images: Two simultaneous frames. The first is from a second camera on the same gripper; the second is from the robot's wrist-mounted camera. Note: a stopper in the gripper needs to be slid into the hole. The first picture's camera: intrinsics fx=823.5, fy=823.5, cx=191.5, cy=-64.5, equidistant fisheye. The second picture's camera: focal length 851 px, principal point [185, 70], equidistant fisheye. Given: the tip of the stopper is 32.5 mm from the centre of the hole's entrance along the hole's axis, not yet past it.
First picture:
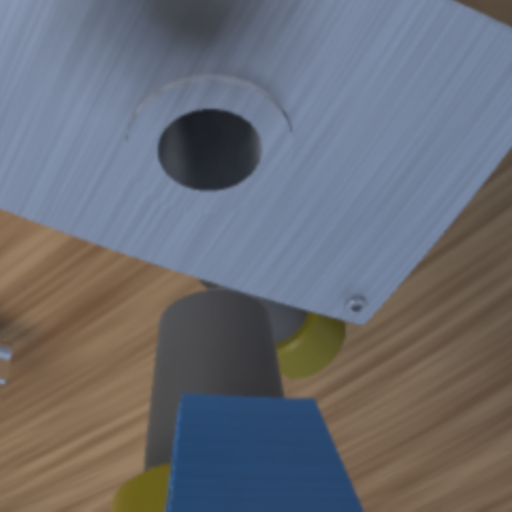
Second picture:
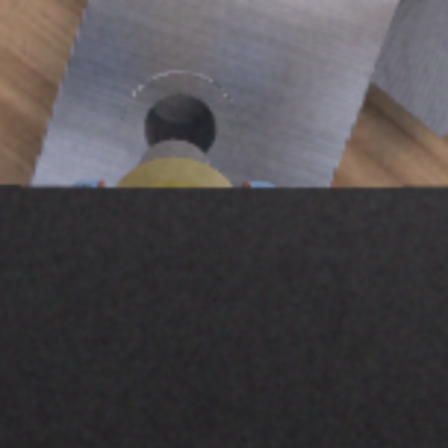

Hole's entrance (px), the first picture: [209, 151]
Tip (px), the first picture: [215, 326]
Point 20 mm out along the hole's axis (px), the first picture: [213, 246]
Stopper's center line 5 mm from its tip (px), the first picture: [216, 359]
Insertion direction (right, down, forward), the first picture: [0.00, -0.38, 0.92]
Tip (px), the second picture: [174, 175]
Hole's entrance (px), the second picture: [180, 129]
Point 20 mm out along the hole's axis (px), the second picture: [180, 155]
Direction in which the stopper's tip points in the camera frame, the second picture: [-0.01, -0.18, 0.98]
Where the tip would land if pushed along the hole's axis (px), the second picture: [174, 129]
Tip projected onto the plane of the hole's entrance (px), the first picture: [209, 157]
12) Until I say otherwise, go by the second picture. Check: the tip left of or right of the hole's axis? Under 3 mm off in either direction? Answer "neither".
neither
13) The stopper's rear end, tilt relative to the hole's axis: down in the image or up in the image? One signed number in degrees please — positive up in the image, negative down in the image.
0
